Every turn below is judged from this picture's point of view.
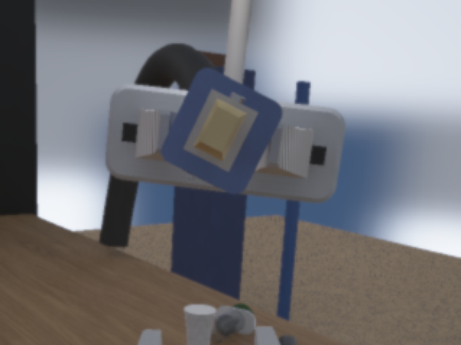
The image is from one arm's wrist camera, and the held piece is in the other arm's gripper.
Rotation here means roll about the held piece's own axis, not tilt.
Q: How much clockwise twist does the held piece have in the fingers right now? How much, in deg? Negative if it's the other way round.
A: 20
